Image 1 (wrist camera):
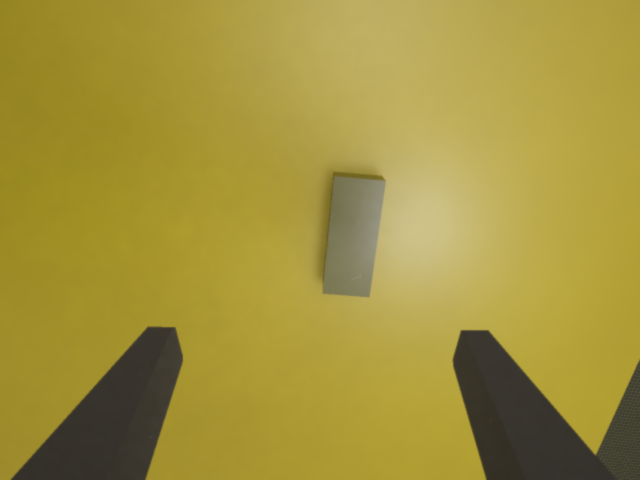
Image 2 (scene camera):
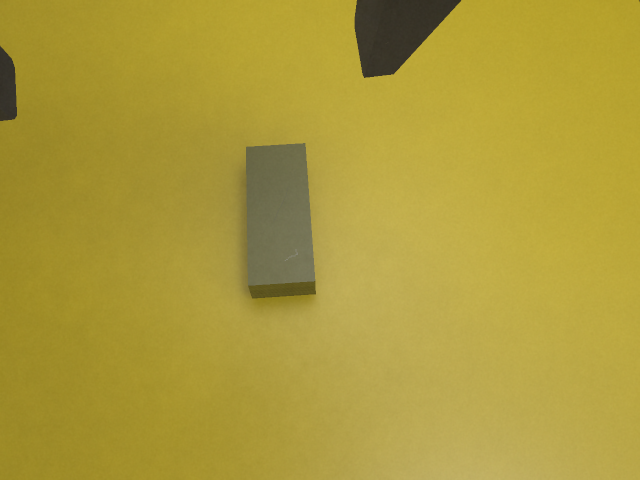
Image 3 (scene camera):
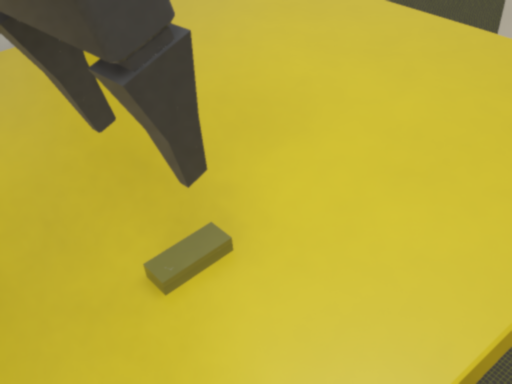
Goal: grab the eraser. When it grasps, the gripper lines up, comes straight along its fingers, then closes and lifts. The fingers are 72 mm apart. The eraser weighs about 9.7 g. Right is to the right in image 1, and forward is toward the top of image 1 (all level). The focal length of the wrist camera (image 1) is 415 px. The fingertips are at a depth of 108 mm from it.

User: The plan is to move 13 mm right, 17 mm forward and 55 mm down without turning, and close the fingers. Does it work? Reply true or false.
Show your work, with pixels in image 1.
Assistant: Open fingertips: (257, 218) and (450, 220)
Their height above the table: 27 mm
Way in: clear.
Between the pads: nothing. They close 14 mm short of it.
Answer: false

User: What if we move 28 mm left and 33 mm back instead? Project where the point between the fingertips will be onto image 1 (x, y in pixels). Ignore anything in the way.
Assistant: (219, 442)

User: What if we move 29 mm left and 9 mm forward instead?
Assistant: (204, 312)

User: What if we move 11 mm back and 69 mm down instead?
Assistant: (319, 274)
